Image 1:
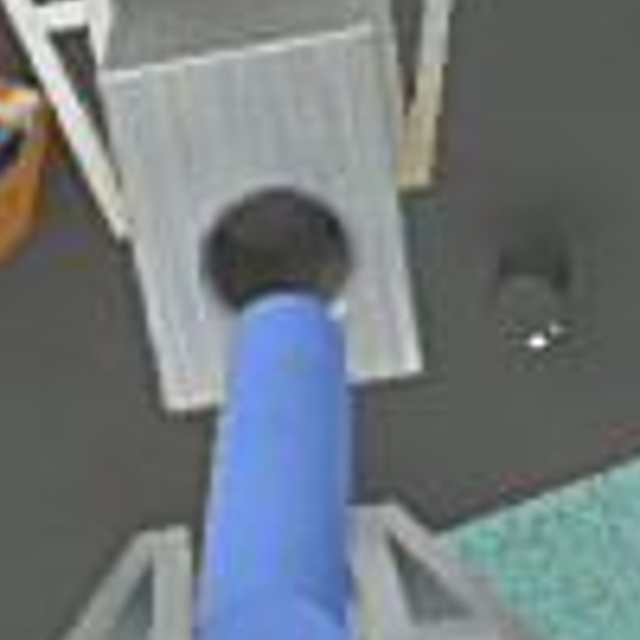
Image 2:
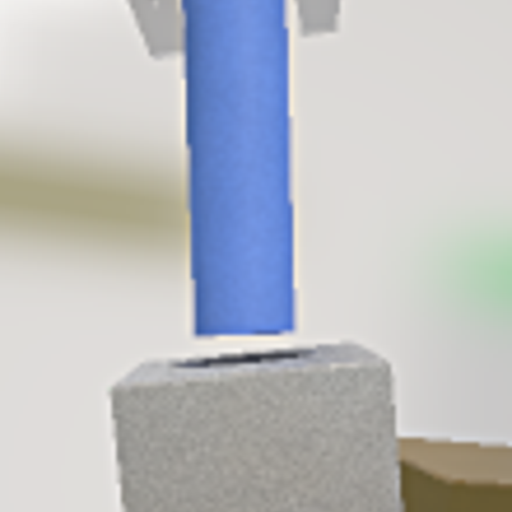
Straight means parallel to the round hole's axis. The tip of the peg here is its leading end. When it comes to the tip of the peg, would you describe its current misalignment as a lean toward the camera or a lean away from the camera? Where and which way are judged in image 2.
Toward
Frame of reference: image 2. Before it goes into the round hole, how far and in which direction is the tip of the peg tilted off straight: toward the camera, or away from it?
2.9° toward the camera
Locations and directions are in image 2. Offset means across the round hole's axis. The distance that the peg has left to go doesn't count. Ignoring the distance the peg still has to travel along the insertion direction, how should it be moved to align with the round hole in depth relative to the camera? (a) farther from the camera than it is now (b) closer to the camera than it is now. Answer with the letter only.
b
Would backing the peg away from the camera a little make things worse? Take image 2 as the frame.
Yes
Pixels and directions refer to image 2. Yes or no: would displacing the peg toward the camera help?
Yes
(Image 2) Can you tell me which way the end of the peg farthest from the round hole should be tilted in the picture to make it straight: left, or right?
Left
